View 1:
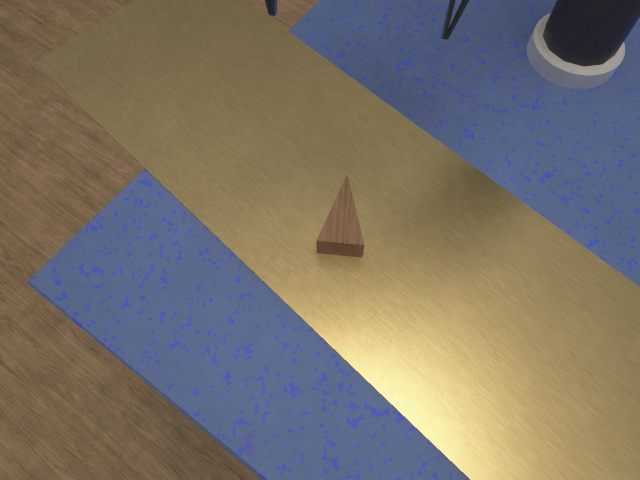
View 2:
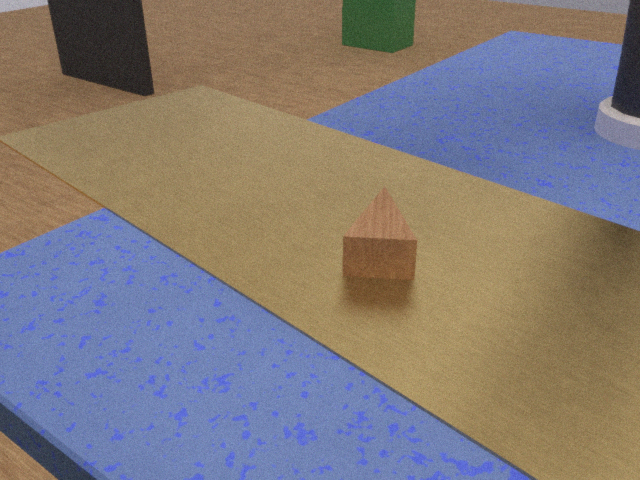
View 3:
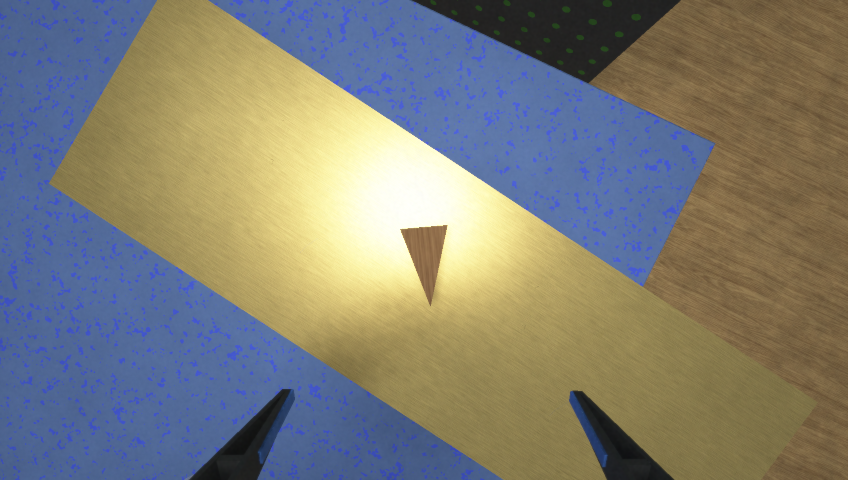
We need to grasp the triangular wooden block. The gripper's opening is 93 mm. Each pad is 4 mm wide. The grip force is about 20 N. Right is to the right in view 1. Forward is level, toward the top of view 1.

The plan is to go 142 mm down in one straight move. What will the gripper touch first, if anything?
Nothing
